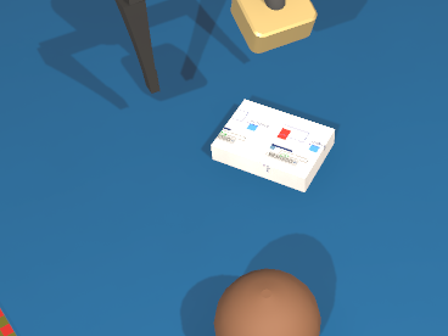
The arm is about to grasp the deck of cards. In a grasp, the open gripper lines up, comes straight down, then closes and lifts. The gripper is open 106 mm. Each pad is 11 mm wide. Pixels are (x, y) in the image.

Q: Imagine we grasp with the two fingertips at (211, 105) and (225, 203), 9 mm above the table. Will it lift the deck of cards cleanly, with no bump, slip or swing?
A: No
